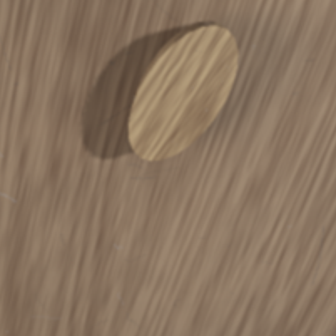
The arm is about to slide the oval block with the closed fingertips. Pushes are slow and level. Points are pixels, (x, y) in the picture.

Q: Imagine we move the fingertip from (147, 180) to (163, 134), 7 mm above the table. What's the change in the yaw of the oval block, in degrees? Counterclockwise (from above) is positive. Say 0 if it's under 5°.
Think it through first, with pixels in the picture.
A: In the picture, it goes mostly up.
The center of mass is at (181, 90).
The push's line passes through the center of mass.
Pushing up, through the center of mass, slides it with almost no turn.
Answer: 0
